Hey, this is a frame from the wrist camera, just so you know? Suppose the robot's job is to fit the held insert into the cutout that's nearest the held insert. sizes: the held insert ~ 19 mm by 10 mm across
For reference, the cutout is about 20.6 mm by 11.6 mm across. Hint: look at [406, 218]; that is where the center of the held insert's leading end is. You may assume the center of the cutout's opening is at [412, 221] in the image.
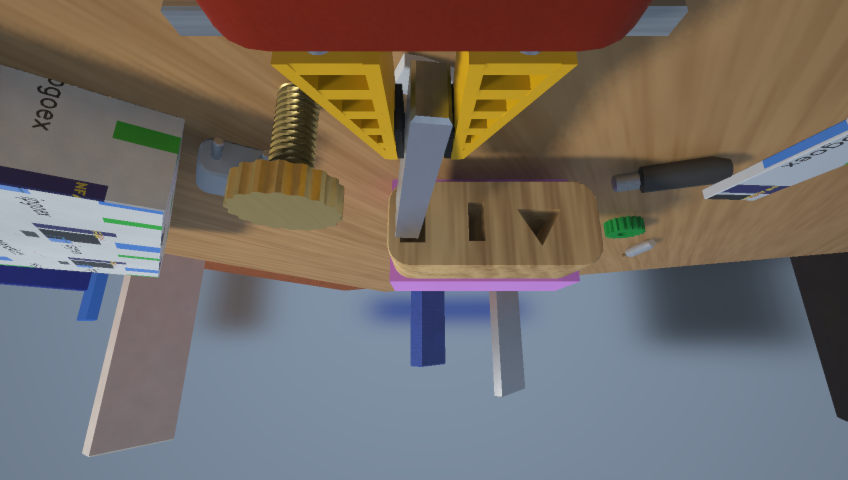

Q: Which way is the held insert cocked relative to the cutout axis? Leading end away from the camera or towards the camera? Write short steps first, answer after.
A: Leading end at [406, 218]
50 mm back along its center line: [418, 155]
If it were straight, that would be at [399, 165]
The difference has a component of 9.1 px away from the camera
At about 2.89 px/mm, that's 9.1 / 2.89 = 3.1 mm
Its rear end leans asin(3.1 / 50) = 4° that way, so its leading end points towards the camera
So: Towards
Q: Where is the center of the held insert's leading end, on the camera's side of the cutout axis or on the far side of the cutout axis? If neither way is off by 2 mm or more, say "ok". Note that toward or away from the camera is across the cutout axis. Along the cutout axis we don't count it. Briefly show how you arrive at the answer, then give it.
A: Leading end at [406, 218], cutout at [412, 221]
Gap along the axis ≈ 8.1 mm
Pushed straight in, it lands at [407, 224]
Its miss has a component of 2.6 px towards the camera
Scale that way ≈ 2.03 px/mm
Offset = 2.6 / 2.03 = 1.3 mm
So: ok
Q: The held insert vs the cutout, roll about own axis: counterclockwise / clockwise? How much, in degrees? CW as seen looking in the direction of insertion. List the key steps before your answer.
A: Across its leading end, its midline runs from [398, 218] to [415, 219]
Matched to the cutout, that would run from [398, 218] to [415, 219]
So it's rolled about 0°
So: 0 deg
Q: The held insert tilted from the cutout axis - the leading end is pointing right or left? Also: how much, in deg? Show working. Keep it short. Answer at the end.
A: Leading end at [406, 218]
50 mm back along its center line: [418, 155]
If it were straight, that would be at [399, 165]
The difference has a component of 21.1 px right
At about 3.21 px/mm, that's 21.1 / 3.21 = 6.6 mm
Its rear end leans asin(6.6 / 50) = 8° that way, so its leading end points left
So: Left, 8 deg
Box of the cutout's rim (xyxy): [400, 200, 425, 242]
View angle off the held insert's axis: 24 deg
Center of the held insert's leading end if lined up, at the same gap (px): [412, 215]
